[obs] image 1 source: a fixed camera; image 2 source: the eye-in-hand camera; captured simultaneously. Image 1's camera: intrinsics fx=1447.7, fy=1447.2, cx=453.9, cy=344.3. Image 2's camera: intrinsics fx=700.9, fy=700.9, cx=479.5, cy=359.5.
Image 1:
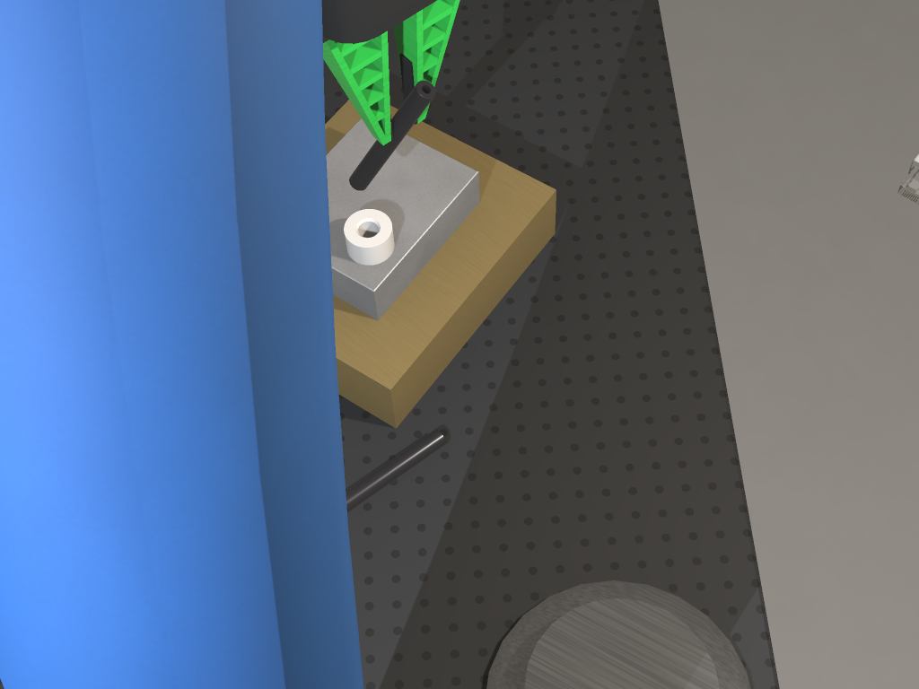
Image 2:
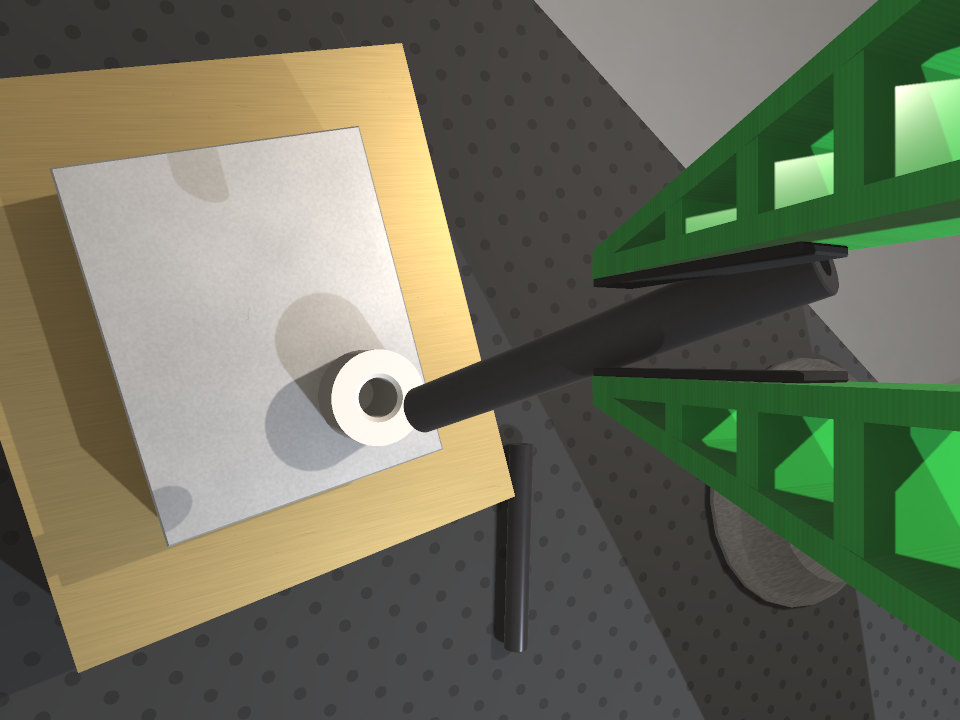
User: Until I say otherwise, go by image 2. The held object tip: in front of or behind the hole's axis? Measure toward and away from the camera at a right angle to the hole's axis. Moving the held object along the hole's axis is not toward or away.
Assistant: In front

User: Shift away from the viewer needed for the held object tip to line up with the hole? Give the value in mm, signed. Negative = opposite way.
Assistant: 1.3

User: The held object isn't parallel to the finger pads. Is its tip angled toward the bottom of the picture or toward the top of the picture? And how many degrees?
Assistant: 17 degrees down

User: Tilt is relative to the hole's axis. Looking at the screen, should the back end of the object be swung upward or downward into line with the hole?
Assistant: downward

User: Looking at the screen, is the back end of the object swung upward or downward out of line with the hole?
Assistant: upward

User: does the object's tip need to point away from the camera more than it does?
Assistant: yes

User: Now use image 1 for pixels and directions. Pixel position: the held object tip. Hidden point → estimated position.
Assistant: (358, 182)

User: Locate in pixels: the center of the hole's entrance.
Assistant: (368, 228)

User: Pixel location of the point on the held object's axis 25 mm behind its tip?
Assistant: (381, 150)

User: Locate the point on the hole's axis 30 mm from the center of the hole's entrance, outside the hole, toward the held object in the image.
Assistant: (361, 183)

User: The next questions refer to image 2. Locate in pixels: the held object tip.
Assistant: (421, 409)

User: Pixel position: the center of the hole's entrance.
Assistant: (379, 397)

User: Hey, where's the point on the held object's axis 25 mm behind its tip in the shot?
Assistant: (528, 370)

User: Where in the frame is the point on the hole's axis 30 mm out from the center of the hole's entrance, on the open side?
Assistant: (429, 406)

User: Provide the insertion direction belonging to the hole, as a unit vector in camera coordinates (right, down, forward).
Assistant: [-0.42, 0.00, 0.91]

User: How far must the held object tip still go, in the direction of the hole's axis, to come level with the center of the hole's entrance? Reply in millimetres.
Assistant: 29.9 mm

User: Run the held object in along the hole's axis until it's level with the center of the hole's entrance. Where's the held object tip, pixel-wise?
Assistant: (372, 400)

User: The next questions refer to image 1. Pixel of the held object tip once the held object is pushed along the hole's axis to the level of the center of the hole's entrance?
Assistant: (364, 226)
